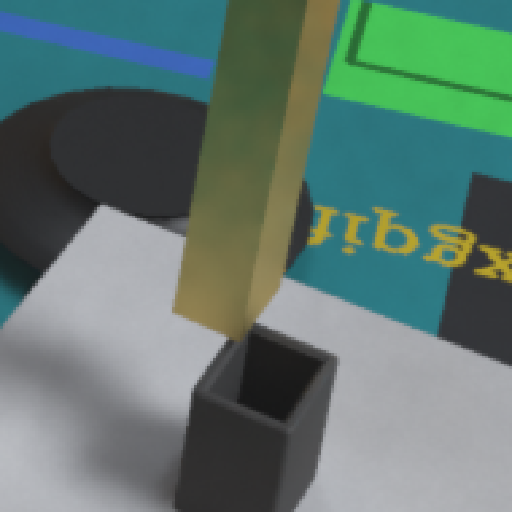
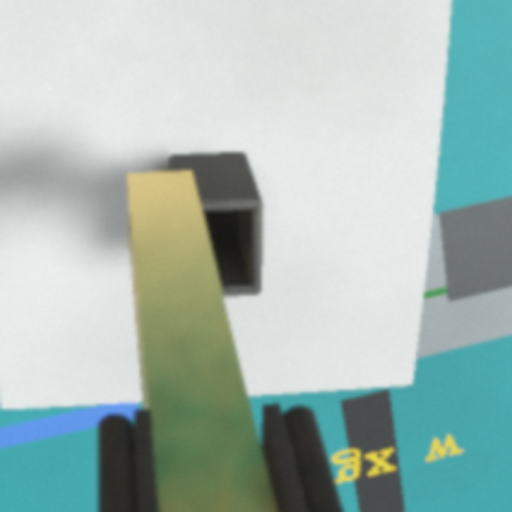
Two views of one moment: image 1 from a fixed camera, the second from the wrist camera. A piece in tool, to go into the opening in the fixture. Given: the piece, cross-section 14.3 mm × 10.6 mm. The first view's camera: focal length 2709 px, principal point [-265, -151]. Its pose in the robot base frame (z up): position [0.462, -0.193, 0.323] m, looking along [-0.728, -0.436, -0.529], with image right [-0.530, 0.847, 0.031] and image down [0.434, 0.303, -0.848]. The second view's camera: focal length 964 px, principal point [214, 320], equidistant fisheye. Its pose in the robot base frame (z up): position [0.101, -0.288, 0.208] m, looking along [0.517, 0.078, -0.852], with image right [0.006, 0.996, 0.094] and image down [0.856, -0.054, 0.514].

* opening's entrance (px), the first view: [266, 372]
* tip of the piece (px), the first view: [226, 300]
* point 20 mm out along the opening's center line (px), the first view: [286, 263]
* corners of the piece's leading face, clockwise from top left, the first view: [213, 259], [280, 288], [239, 342], [172, 312]
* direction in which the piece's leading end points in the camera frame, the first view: [-0.05, 0.84, 0.54]
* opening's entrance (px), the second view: [219, 251]
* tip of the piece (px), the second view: [159, 211]
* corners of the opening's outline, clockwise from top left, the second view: [186, 213], [252, 210], [251, 287], [188, 290]
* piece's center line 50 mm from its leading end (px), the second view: [187, 383]
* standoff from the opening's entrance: 2.0 mm
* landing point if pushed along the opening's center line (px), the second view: [159, 207]
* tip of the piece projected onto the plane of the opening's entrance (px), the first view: [224, 310]
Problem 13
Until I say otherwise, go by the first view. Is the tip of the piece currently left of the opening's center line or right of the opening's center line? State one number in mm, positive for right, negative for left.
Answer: -7.2
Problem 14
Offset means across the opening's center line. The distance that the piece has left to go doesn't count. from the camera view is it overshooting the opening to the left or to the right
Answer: to the left
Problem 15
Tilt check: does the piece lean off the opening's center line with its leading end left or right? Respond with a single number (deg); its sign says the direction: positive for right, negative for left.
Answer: -1.1
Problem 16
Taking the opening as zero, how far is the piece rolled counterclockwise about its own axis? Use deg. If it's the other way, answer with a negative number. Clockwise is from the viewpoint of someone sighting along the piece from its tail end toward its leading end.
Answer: -1.1
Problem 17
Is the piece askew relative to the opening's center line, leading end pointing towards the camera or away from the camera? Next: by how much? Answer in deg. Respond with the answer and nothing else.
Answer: away, 0.2°
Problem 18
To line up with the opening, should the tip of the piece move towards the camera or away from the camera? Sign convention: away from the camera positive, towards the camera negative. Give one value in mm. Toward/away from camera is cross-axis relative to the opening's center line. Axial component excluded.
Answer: -11.4
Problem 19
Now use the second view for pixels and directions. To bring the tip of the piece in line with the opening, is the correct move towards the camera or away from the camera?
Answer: away
